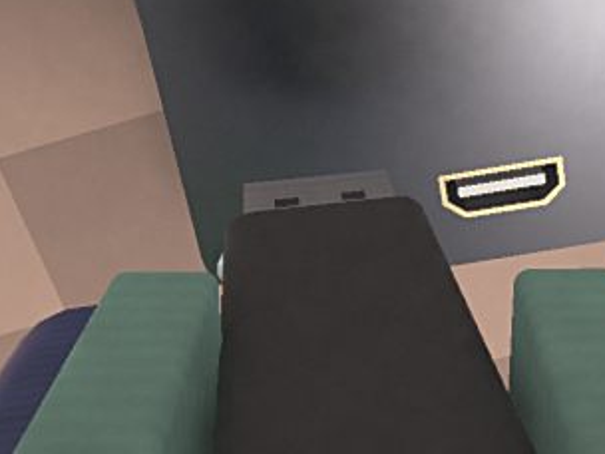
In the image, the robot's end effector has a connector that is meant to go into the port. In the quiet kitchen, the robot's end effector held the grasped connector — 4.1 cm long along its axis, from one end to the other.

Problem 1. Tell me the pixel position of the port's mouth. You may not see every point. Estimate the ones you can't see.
(503, 188)
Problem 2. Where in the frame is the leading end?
(316, 195)
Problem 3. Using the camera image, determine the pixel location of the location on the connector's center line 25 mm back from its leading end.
(357, 409)
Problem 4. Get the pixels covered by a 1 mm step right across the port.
7.8
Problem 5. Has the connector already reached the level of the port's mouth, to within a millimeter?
no
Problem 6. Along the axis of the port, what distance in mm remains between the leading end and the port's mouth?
17 mm
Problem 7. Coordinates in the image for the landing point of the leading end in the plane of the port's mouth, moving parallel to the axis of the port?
(326, 124)
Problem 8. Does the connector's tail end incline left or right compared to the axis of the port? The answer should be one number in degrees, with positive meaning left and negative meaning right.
-10
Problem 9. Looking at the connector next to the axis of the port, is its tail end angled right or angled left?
right
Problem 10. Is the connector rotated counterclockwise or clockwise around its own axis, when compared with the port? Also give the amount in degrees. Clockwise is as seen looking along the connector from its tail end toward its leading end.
clockwise, 10 degrees
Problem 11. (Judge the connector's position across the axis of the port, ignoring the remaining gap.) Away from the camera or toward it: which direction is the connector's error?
Toward the camera.
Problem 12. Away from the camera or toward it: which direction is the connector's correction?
Away from the camera.
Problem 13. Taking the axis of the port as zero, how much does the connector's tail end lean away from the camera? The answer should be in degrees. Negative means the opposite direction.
3
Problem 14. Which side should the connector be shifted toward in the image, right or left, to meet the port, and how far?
Right, 21 mm
